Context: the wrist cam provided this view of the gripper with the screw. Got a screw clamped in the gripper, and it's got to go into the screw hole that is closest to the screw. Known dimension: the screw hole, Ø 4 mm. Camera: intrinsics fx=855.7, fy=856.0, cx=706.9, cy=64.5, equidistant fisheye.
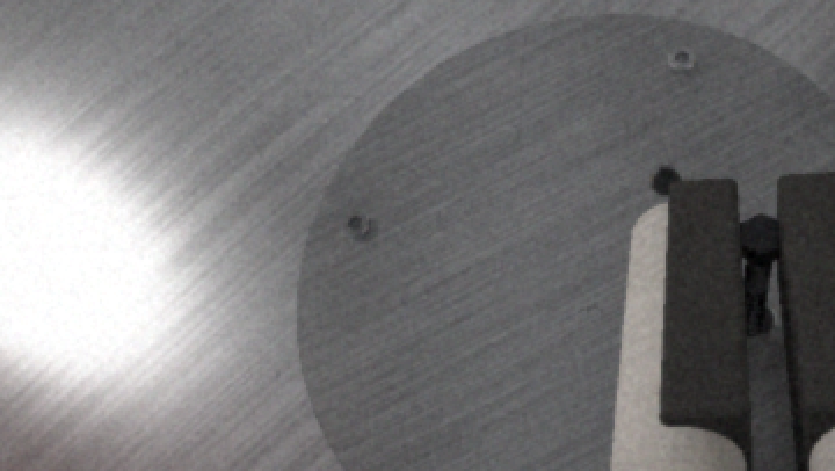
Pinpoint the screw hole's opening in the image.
(758, 318)

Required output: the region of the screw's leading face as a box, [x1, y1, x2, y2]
[738, 316, 763, 338]

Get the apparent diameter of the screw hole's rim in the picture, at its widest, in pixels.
32 px

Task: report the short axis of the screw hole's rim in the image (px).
30 px

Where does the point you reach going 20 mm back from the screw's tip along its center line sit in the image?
(761, 245)

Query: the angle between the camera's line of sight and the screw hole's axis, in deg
18°

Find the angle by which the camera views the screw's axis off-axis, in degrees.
25°

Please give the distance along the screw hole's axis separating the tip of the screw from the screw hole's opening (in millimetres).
1.9 mm

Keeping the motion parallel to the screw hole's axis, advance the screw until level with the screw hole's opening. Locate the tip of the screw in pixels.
(750, 331)

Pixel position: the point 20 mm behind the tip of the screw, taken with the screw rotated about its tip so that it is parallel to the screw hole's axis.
(755, 269)

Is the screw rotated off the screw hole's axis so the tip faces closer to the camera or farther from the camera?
Closer

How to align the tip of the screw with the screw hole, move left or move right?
Right

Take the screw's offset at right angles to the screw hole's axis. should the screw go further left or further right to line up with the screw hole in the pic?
further right

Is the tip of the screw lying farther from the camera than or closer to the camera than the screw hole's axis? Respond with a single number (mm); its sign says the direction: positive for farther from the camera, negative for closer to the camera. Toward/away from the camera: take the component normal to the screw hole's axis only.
-1.8

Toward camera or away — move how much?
1.8 mm away from the camera.

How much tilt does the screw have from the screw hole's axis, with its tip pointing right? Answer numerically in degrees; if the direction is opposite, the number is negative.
-1

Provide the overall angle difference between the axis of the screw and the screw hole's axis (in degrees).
8°
